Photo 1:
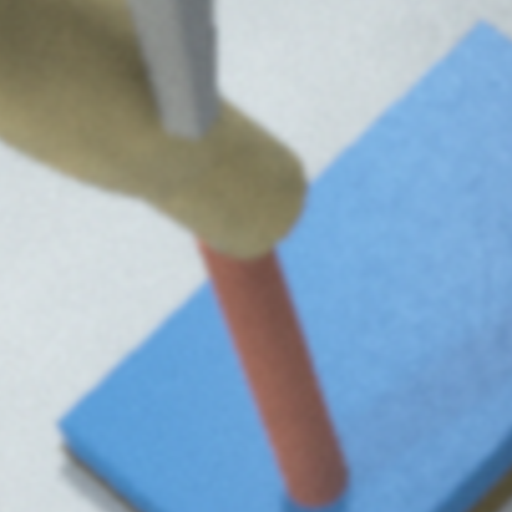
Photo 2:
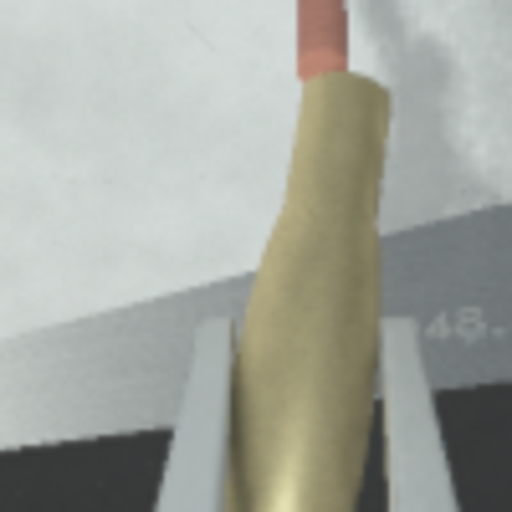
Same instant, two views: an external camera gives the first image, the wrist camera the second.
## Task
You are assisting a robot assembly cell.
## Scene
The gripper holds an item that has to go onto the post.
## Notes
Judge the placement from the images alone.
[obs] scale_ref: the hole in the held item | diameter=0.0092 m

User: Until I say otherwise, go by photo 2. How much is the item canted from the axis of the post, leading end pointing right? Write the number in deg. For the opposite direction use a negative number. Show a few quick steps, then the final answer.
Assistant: Leading end at (347, 95)
50 mm back along its center line: (300, 402)
If it were straight, that would be at (357, 353)
The difference has a component of 58.4 px left
At about 7.59 px/mm, that's 58.4 / 7.59 = 7.7 mm
Its tail end leans asin(7.7 / 50) = 9° that way, so its leading end points right
Answer: 9
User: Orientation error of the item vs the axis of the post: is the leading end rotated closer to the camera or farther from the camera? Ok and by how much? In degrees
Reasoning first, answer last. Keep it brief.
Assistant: If it were straight, the item would be seen about 40° from end-on
It's seen about 58° from end-on
Its tail end leans 58 - 40 = 18° farther from the camera, so its leading end points closer to the camera
Answer: Closer, 18 degrees
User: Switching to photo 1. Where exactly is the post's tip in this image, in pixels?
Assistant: (229, 226)
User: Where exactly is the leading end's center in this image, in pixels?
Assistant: (251, 197)
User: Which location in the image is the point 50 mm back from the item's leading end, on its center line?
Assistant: (36, 44)
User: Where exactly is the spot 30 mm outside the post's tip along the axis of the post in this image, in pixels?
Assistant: (178, 78)
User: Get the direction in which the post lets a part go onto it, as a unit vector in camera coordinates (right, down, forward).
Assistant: [0.13, 0.58, 0.80]
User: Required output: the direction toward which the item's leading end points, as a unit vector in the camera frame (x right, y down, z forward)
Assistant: [0.37, 0.35, 0.86]
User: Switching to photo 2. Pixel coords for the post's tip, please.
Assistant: (322, 69)
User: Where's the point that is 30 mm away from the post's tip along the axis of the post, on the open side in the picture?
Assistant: (324, 203)
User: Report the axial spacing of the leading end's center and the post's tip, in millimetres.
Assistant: 7.2 mm
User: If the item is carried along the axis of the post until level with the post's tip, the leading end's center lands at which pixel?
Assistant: (346, 66)
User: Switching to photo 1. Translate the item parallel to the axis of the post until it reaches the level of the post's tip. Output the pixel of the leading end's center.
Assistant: (262, 231)
